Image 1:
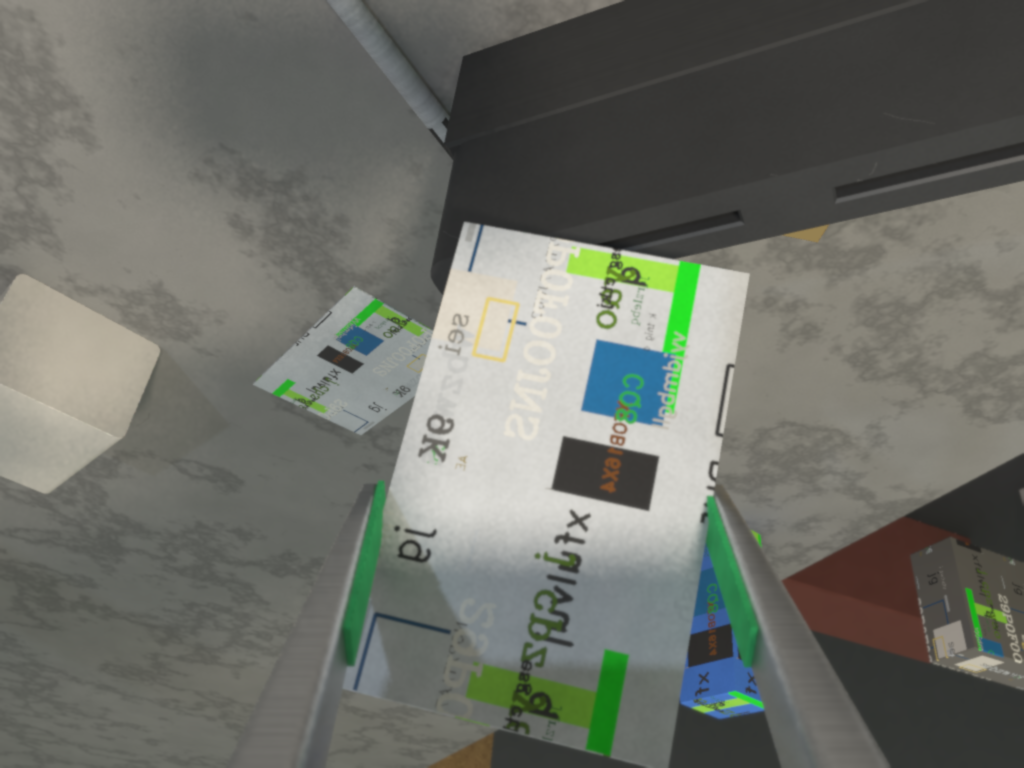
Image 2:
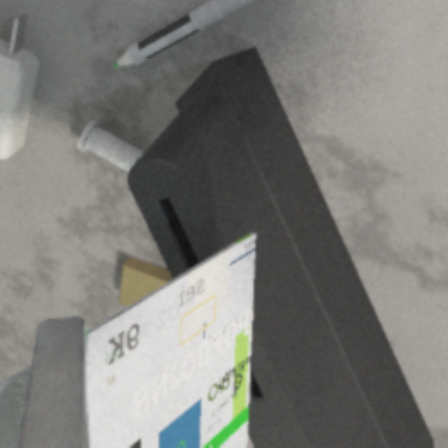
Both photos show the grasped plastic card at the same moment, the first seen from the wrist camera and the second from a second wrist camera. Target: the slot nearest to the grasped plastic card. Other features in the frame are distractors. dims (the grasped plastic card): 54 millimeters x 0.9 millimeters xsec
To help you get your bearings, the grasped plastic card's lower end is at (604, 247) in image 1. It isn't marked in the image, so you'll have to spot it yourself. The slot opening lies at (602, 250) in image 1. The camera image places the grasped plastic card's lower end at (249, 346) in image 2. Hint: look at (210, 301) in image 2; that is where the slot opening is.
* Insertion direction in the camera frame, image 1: [0.09, -0.80, 0.59]
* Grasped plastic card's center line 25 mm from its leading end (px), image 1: (576, 370)
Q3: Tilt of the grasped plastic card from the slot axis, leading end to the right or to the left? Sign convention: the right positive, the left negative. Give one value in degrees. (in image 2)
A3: +20
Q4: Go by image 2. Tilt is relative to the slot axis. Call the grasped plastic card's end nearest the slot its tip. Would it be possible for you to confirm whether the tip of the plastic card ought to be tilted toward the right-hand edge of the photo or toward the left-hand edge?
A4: It ought to be tilted toward the left-hand edge.
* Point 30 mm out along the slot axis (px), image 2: (167, 389)
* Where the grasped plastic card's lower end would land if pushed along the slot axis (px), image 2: (262, 312)
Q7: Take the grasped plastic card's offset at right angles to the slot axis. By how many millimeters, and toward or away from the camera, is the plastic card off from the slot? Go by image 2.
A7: 4.8 mm toward the camera.
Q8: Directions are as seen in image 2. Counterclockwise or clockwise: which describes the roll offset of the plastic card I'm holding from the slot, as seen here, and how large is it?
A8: Clockwise, 23°.
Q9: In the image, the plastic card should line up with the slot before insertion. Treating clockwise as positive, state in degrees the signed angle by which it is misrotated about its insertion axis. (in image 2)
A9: +23°
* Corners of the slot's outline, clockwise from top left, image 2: (157, 202), (167, 199), (262, 398), (251, 399)
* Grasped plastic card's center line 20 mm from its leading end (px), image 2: (195, 389)
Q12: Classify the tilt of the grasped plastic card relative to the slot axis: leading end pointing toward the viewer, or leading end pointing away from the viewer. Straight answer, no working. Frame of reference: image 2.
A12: Away
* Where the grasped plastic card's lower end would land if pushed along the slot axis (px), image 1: (606, 202)
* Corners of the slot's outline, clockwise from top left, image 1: (478, 274), (738, 212), (741, 223), (484, 283)
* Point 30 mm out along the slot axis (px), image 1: (597, 364)
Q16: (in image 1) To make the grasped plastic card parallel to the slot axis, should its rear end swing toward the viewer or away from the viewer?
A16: Toward
